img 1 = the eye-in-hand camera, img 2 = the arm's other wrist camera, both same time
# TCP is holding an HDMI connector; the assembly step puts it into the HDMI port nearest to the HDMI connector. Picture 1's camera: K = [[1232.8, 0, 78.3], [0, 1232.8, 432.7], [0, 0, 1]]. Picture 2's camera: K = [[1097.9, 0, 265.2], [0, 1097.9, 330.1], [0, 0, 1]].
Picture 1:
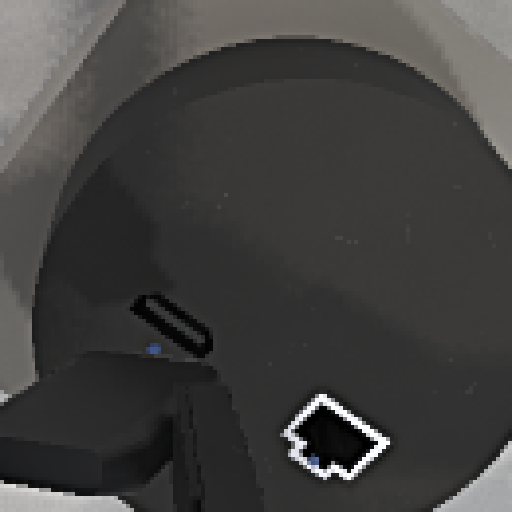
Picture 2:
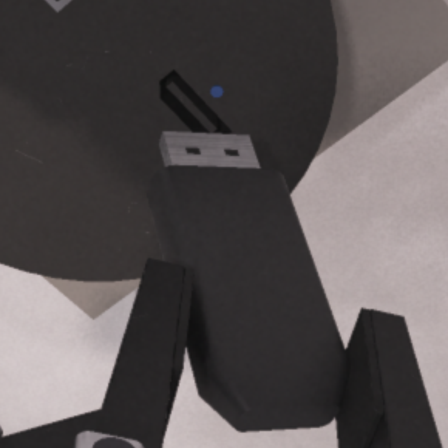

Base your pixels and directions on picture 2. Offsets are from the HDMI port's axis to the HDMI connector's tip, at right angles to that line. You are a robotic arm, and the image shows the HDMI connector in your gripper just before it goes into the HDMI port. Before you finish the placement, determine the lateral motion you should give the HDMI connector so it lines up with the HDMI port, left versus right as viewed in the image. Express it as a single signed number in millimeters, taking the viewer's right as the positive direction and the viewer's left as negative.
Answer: -1.6 mm
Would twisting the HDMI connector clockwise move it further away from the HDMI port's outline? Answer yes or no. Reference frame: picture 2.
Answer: No
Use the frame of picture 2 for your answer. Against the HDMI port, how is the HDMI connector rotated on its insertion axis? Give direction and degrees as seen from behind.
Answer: Anticlockwise 36°
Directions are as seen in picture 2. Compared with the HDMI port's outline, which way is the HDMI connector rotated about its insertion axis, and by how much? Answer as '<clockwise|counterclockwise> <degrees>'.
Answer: counterclockwise 36
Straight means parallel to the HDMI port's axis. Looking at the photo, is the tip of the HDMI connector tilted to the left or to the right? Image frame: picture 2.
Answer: To the left.
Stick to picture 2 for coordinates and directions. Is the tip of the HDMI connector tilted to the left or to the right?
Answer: The tip is tilted to the left.
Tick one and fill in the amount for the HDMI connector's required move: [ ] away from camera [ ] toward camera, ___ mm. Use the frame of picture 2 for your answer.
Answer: Away from camera, 1.1 mm
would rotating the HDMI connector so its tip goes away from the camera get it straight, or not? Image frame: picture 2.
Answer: yes
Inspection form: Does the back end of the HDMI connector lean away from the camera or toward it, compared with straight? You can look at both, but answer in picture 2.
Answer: The back end leans 17° away from the camera.
